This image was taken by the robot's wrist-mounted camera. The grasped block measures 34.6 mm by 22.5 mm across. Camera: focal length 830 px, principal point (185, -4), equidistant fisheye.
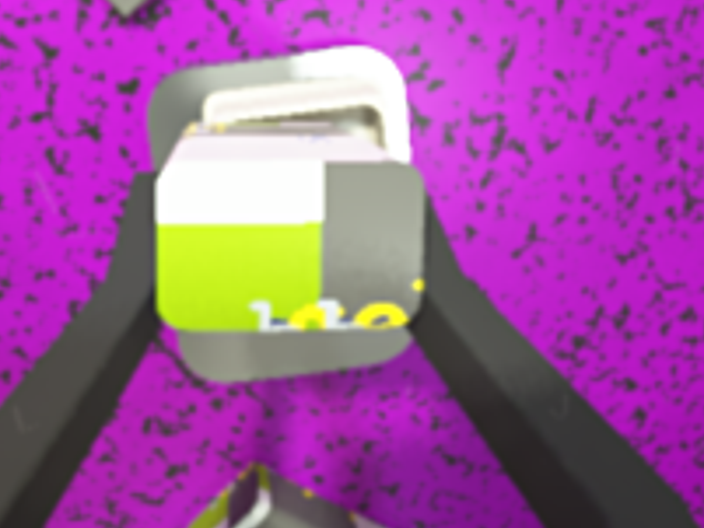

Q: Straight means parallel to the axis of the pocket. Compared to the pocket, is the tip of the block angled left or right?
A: Left.
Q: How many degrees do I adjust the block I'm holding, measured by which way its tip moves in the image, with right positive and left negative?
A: 2.6°
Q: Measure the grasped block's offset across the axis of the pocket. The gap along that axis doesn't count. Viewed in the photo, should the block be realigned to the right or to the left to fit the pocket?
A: Right
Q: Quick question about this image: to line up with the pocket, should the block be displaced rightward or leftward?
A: It should be displaced rightward.
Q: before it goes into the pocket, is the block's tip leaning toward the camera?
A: no
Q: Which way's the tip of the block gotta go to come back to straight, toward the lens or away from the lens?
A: Toward
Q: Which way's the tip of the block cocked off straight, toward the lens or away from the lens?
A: Away
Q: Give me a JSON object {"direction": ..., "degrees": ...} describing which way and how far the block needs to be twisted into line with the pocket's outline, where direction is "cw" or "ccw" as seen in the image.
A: {"direction": "ccw", "degrees": 7.0}
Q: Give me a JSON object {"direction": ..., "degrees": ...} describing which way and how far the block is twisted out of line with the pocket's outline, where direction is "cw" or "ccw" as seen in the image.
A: {"direction": "cw", "degrees": 7.0}
